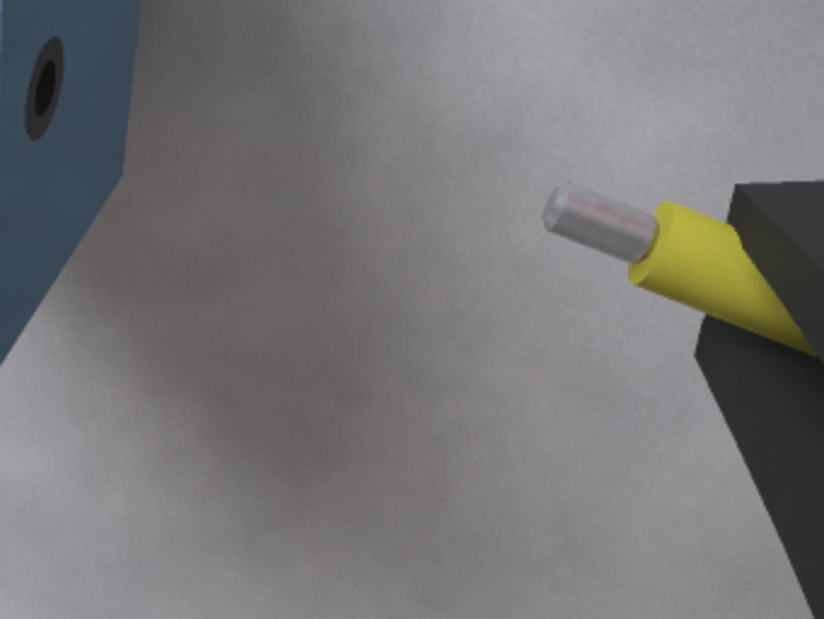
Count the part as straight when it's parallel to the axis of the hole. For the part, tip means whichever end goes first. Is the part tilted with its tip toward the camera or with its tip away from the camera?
It's tilted 4° with its tip toward the camera.
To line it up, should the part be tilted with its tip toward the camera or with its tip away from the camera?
Tilt it 4° with its tip away from the camera.
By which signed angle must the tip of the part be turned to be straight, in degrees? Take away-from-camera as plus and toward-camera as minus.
+4°
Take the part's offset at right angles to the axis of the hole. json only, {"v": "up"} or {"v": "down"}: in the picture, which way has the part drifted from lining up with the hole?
{"v": "up"}
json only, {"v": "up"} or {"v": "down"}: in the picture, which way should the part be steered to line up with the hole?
{"v": "down"}
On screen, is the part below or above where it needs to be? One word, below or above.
above
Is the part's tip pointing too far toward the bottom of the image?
No
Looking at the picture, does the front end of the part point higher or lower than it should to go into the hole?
higher
